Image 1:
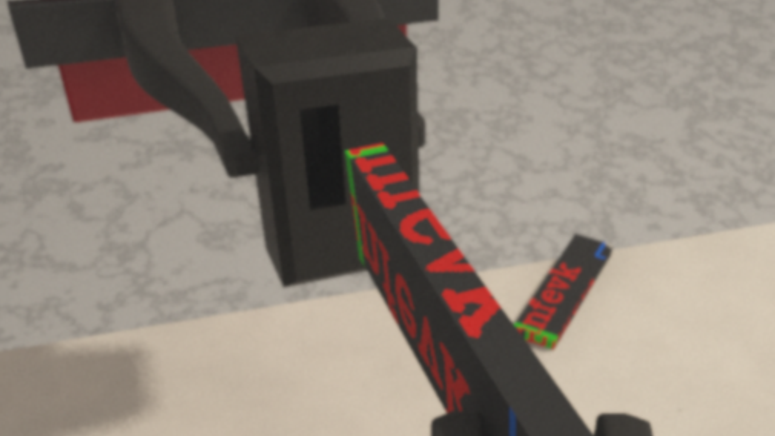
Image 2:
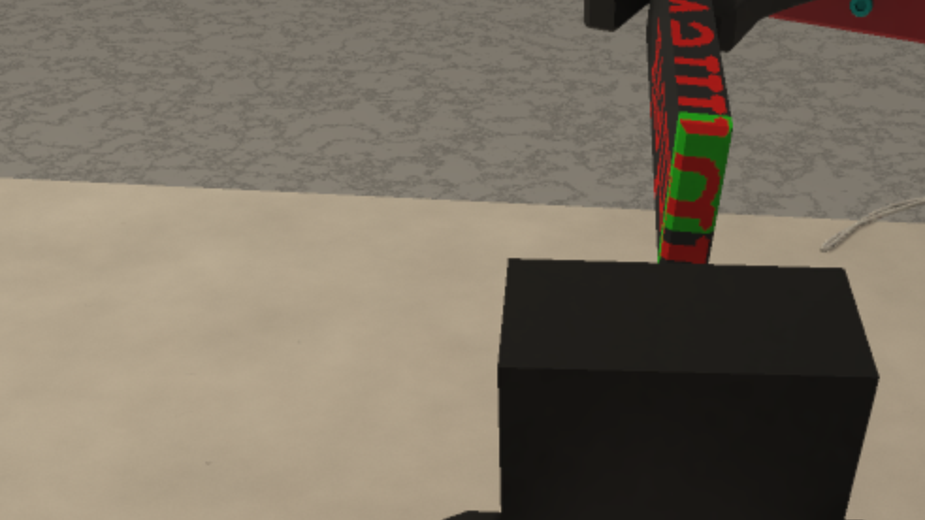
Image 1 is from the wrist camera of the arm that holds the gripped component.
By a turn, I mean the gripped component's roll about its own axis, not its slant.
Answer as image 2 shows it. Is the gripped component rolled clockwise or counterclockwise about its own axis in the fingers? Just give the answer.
Clockwise
